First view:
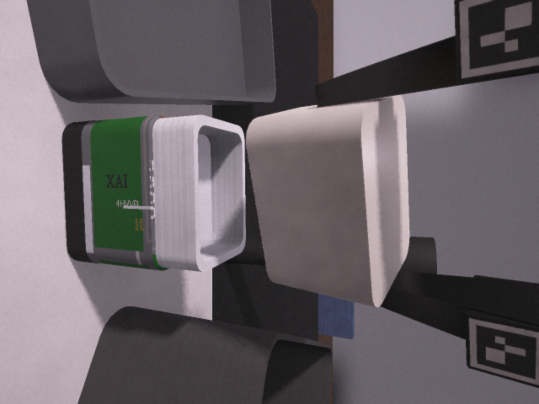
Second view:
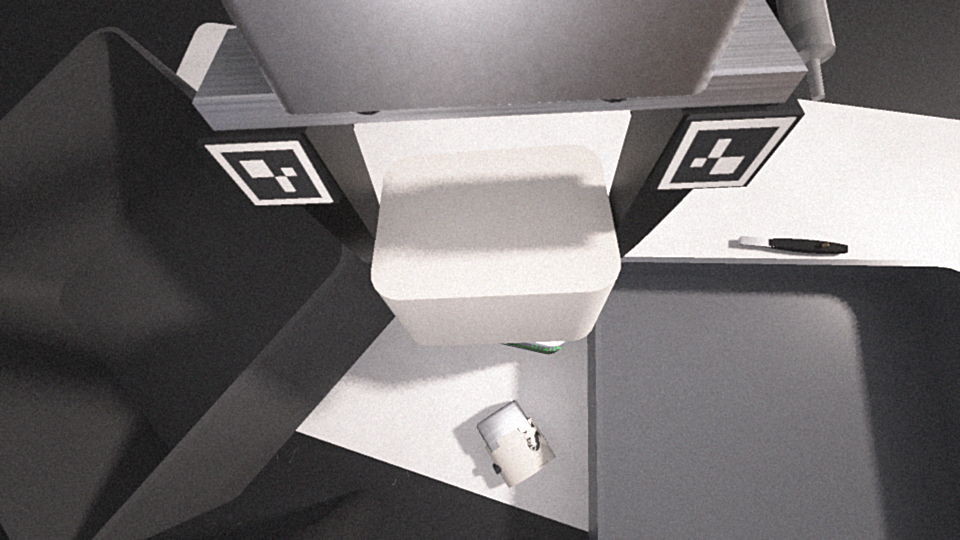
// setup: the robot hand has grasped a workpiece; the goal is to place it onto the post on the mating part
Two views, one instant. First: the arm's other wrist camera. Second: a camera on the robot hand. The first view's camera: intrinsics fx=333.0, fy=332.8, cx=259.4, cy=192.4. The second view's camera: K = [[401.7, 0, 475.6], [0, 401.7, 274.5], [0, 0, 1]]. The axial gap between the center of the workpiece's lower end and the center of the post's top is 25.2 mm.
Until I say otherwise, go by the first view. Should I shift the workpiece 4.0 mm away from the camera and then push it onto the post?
Not yet. That move goes the wrong way. Tilt the workpiece's tail end 14.5 degrees away from the camera, pivoting on its leading end. Turn it 15.0 degrees clockwise, as seen from its tail end. Shift the workpiece 4.0 mm toward the camera. Then push it straight on.
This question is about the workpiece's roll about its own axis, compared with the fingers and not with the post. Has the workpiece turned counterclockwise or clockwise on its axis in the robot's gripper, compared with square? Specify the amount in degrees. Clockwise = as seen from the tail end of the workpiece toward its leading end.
0.0 degrees
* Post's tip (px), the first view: [223, 192]
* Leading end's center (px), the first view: [290, 191]
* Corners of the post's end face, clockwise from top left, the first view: [193, 112], [244, 127], [246, 250], [196, 276]
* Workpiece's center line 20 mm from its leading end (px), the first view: [343, 193]
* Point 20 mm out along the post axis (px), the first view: [273, 192]
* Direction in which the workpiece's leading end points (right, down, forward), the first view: [-0.80, -0.04, 0.59]
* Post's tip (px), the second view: [505, 282]
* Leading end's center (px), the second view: [497, 279]
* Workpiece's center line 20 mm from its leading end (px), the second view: [494, 246]
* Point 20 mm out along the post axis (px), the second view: [501, 270]
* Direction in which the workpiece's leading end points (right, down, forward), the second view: [0.09, 0.45, 0.89]
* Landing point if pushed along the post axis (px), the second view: [503, 293]
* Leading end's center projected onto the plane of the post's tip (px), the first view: [228, 190]
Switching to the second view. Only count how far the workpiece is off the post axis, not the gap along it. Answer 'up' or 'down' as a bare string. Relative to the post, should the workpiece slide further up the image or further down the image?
up
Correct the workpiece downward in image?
No
